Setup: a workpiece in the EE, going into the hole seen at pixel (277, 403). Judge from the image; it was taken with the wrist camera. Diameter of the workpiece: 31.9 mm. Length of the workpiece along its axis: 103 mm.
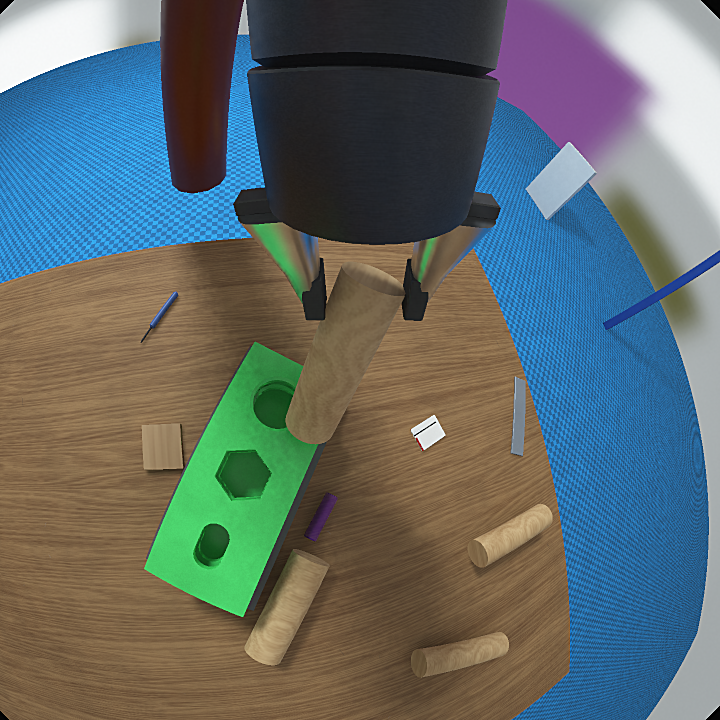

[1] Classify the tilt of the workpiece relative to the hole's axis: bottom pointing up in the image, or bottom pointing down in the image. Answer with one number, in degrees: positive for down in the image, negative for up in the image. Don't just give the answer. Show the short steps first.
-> Bottom at (310, 423)
50 mm back along its center line: (335, 364)
If it were straight, that would be at (325, 407)
The difference has a component of 47.9 px up in the image
At about 1.89 px/mm, that's 47.9 / 1.89 = 25.3 mm
Its upper end leans asin(25.3 / 50) = 30° that way, so its bottom points down in the image
So: 30
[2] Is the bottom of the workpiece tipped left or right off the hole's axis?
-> Left
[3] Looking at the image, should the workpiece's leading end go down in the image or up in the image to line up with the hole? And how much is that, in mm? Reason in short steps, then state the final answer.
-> Bottom at (310, 423), hole at (277, 403)
Gap along the axis ≈ 14.4 mm
Pushed straight in, it lands at (306, 427)
Its miss has a component of 21.3 px down in the image
Scale that way ≈ 1.44 px/mm
Offset = 21.3 / 1.44 = 14.8 mm
So: Up, 14.8 mm
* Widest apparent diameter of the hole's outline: 50 px
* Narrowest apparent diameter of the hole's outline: 48 px
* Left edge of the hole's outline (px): (252, 401)
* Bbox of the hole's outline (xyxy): [252, 379, 302, 428]
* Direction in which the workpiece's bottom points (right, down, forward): [-0.37, 0.75, 0.54]
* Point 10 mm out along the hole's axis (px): (278, 400)
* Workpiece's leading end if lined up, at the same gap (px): (279, 398)
